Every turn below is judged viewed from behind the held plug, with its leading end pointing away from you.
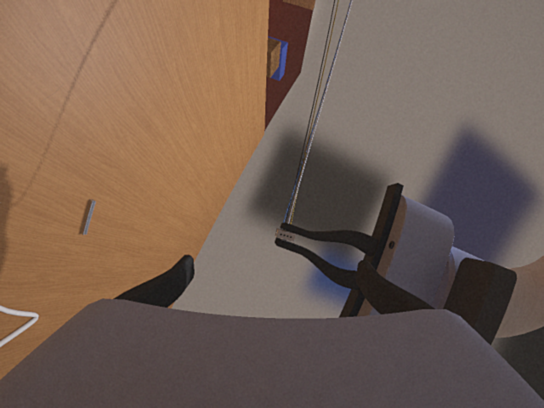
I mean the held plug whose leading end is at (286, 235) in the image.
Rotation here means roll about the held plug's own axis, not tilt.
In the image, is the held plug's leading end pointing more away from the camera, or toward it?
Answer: Toward
